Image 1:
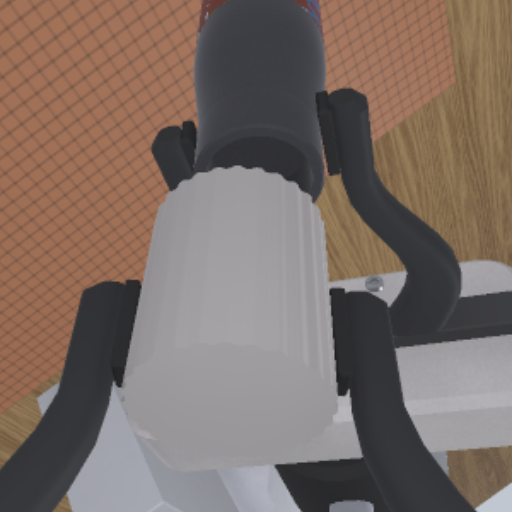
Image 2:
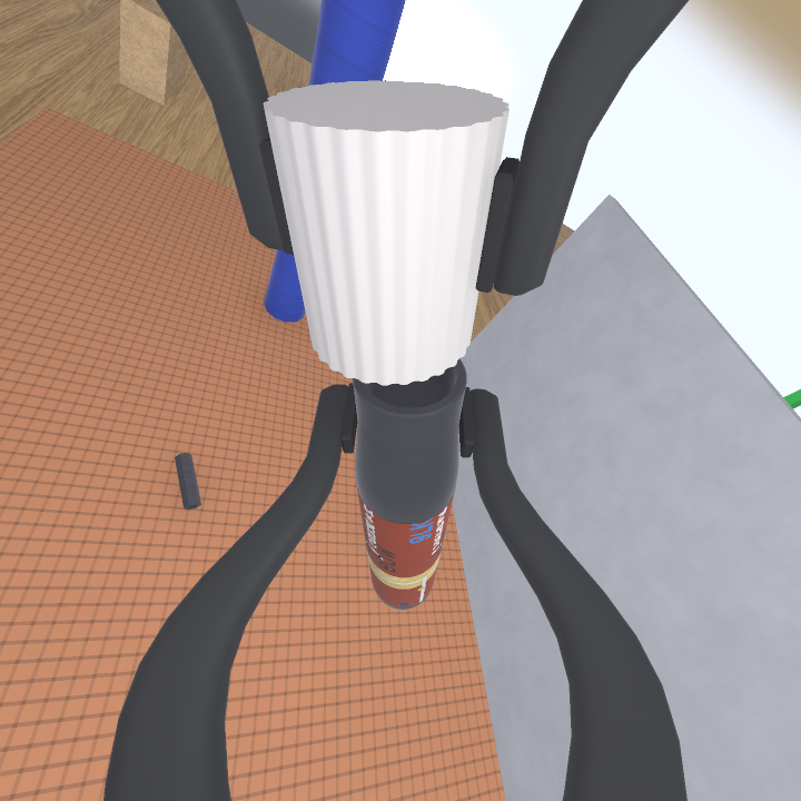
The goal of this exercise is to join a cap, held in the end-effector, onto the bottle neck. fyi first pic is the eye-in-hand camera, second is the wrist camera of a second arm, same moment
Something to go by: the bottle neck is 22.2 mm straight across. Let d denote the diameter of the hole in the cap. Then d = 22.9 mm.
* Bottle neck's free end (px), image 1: [258, 181]
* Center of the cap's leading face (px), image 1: [239, 236]
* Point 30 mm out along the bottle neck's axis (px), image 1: [257, 324]
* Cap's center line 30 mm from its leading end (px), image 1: [229, 397]
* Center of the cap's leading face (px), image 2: [391, 329]
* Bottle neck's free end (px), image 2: [409, 371]
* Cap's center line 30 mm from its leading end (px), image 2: [387, 117]
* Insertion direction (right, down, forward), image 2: [-0.02, 0.66, 0.75]
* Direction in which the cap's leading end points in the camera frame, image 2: [-0.01, 0.69, 0.73]
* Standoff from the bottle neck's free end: 11.0 mm
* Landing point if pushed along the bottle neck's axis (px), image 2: [392, 375]
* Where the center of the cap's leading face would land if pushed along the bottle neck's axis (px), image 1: [240, 190]
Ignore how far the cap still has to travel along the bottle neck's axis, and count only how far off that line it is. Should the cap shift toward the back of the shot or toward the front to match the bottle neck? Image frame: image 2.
Toward the back
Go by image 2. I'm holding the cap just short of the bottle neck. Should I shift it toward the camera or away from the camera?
I should shift it away from the camera.
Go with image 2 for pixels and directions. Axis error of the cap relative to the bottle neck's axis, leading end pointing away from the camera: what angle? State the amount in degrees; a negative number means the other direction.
-2.3
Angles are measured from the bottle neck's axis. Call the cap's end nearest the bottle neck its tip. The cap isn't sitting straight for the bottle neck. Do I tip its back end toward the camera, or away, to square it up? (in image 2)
Toward
